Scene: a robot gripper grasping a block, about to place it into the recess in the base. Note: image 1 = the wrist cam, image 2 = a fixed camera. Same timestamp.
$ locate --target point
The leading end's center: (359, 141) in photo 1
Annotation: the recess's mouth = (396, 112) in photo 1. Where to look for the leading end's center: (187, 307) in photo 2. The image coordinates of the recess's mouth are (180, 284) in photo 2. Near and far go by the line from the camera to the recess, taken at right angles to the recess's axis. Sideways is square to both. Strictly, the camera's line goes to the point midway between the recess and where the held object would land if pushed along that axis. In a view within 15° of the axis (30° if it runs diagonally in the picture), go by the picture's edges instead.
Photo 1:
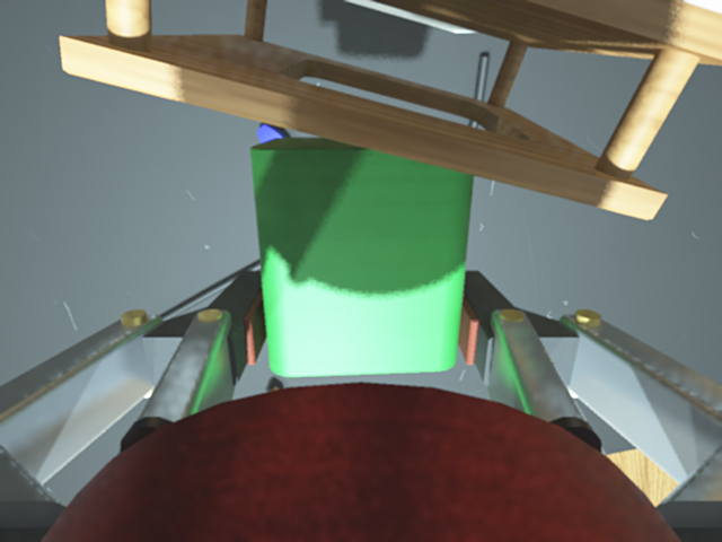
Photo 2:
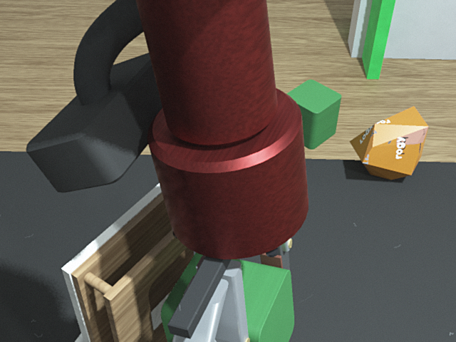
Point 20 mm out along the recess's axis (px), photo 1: (373, 198)
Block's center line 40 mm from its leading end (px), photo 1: (359, 295)
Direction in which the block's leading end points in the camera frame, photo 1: [0.00, -0.94, -0.35]
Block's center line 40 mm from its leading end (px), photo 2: (259, 325)
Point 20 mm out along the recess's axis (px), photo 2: (211, 303)
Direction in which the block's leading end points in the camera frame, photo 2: [-0.92, -0.14, 0.37]
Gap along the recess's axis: 9 mm
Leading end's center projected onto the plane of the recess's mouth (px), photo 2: (173, 298)
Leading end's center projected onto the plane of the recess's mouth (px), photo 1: (368, 101)
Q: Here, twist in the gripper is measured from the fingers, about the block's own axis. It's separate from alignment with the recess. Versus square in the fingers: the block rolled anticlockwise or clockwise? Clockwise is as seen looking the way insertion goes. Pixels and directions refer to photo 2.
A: Clockwise
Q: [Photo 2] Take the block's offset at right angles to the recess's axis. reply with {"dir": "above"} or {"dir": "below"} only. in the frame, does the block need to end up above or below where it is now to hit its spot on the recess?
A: {"dir": "above"}
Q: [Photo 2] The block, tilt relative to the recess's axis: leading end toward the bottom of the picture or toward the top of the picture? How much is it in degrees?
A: Down, 17 degrees
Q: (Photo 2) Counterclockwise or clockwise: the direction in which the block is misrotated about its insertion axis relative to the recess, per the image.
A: clockwise
